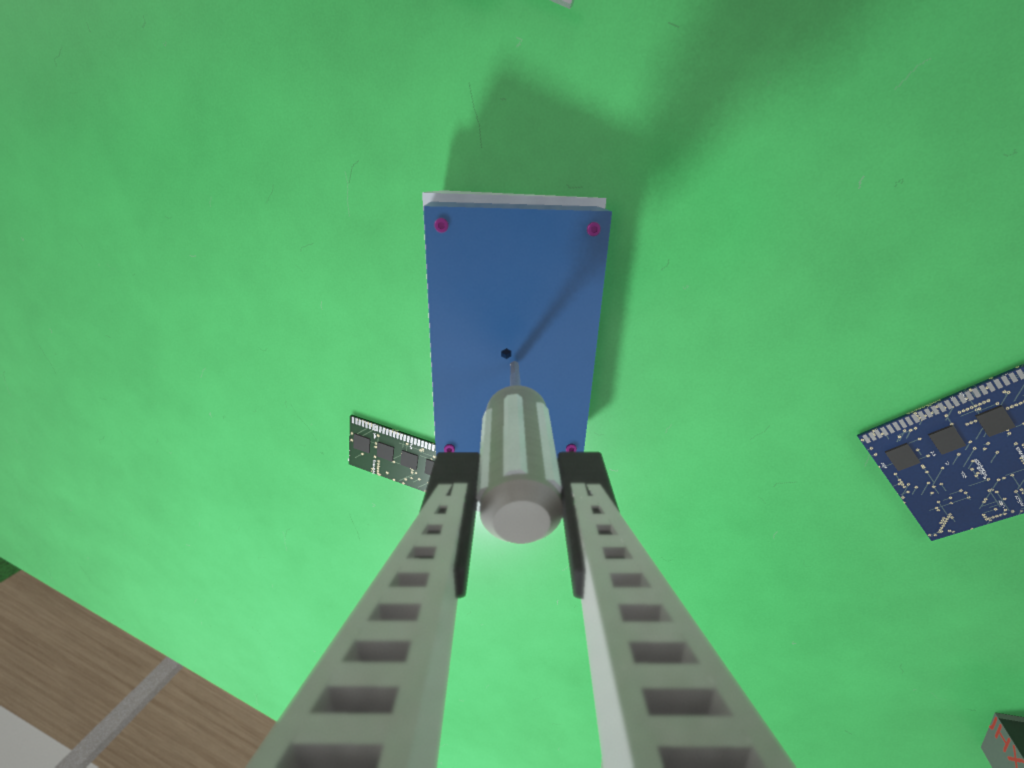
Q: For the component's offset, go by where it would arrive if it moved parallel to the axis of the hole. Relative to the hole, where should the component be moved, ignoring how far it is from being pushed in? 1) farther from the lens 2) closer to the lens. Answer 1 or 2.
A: 2
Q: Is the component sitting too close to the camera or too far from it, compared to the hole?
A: Too far
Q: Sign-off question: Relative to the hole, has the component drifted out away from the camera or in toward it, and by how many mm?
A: Out away from the camera, 4.0 mm
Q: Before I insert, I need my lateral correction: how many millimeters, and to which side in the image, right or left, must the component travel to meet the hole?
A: 2.4 mm, left
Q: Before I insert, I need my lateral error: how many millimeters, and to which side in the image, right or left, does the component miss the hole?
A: 2.4 mm, right
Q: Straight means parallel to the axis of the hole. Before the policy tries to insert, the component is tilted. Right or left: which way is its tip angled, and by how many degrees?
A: Right, 2 degrees
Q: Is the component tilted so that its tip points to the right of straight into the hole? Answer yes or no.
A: yes
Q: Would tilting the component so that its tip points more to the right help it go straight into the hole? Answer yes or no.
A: no
